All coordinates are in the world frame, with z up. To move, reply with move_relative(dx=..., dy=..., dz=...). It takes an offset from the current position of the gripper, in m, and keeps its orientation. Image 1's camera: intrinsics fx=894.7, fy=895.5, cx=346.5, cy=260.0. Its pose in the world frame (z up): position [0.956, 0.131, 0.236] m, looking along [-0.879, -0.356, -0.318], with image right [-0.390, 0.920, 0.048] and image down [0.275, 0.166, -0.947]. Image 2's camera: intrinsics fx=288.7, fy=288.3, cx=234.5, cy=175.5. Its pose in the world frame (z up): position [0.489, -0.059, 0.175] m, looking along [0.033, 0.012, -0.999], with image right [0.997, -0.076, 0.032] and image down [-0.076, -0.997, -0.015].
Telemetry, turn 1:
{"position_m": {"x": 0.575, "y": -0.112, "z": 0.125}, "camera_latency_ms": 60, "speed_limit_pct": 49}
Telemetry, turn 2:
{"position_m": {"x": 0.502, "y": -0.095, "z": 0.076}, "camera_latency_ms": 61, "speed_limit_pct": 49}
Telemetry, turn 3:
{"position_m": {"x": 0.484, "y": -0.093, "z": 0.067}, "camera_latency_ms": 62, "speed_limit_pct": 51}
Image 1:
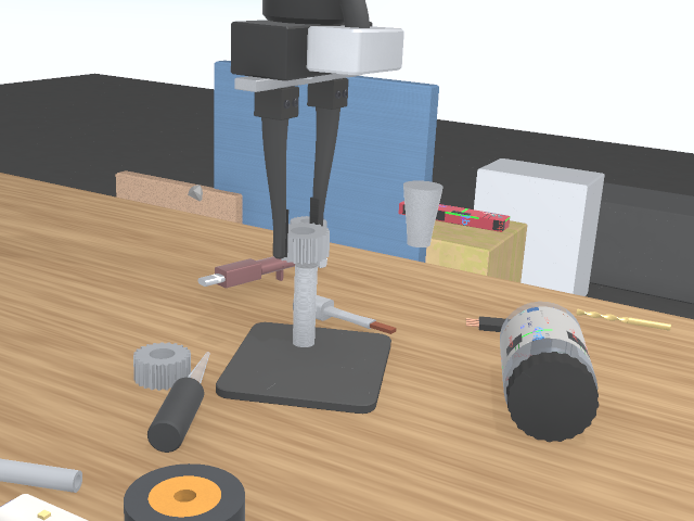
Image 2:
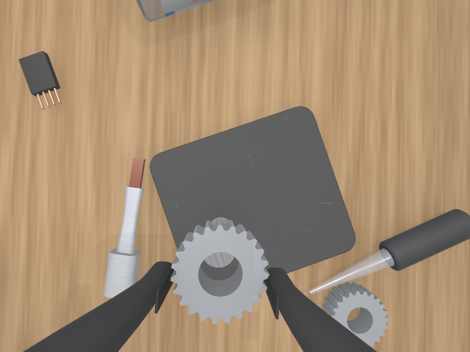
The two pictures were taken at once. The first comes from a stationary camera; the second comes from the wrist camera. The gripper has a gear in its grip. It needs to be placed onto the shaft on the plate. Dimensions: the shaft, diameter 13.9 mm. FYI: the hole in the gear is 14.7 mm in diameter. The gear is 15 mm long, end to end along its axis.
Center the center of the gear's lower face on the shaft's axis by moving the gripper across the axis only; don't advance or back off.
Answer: move_relative(dx=0.000, dy=0.003, dz=0.000)
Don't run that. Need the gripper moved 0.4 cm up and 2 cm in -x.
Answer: move_relative(dx=-0.020, dy=0.000, dz=0.004)
